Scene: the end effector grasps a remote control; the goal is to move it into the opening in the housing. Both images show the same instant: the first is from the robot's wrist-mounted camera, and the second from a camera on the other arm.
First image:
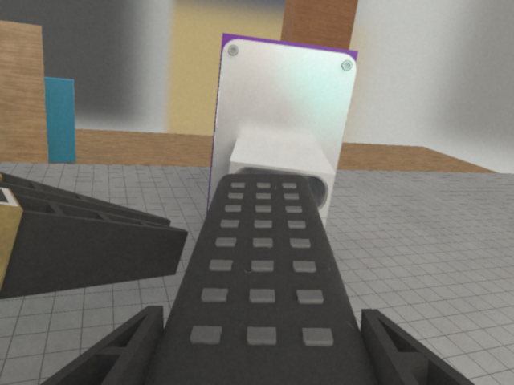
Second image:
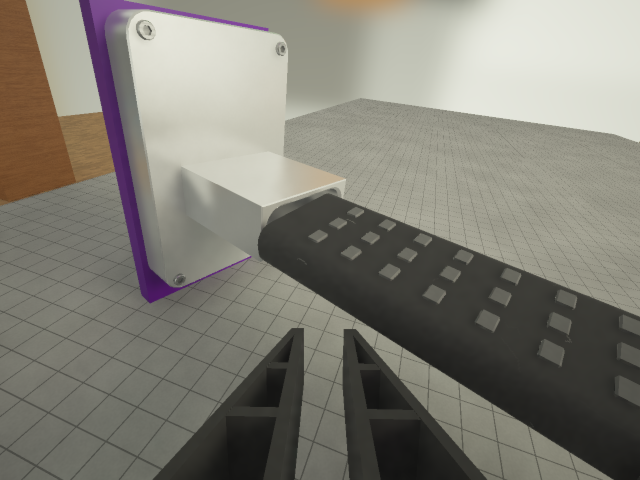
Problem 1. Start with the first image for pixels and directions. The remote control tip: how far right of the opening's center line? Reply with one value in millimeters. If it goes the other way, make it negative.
-6.7

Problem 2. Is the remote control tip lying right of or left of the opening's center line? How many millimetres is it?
Left, 6.7 mm
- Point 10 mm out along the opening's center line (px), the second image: (328, 226)
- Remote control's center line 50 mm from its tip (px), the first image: (262, 242)
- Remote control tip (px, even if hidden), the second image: (298, 224)

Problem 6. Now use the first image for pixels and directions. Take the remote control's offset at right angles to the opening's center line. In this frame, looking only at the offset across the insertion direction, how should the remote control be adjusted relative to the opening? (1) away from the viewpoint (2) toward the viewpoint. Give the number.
1

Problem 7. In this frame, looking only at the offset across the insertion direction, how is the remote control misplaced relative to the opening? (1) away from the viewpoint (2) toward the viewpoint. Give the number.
2
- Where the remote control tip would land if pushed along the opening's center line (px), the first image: (263, 188)
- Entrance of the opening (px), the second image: (307, 217)
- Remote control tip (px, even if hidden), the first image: (263, 189)
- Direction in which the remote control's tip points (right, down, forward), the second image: [-0.76, -0.38, 0.53]
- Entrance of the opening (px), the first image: (279, 190)
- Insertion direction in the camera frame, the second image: [-0.76, -0.38, 0.53]
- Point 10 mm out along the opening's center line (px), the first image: (280, 198)
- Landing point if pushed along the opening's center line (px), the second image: (295, 222)

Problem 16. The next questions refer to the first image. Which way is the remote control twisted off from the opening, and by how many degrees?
Counterclockwise, 7°

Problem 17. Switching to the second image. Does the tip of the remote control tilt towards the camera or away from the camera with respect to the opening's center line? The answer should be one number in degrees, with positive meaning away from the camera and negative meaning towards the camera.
0
